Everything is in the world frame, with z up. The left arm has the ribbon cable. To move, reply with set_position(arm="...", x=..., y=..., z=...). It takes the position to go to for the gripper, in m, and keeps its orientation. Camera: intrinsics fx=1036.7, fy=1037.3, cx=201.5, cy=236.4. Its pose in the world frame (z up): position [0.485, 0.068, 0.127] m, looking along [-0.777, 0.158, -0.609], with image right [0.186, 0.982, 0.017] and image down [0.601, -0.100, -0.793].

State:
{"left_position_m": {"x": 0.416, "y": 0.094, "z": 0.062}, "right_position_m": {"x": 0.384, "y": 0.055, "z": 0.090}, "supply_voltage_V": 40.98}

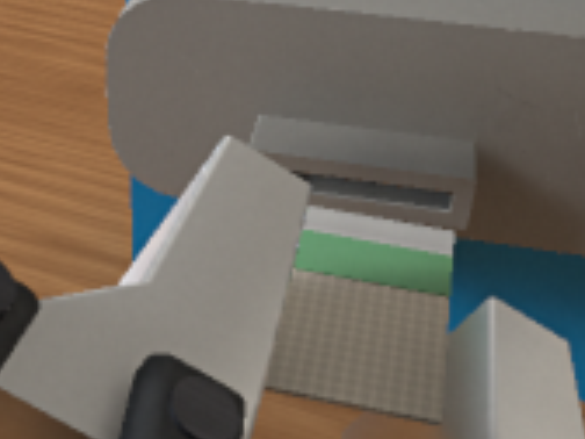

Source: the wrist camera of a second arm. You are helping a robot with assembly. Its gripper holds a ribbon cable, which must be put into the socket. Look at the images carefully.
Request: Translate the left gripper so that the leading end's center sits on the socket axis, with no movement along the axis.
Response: set_position(arm="left", x=0.416, y=0.094, z=0.054)
